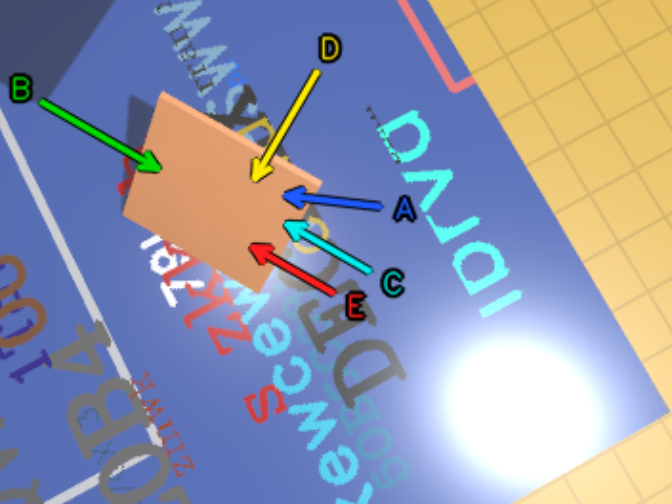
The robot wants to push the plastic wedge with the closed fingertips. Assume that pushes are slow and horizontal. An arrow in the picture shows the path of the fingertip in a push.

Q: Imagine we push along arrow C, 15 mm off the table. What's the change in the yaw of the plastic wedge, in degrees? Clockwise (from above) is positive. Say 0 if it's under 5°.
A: 0
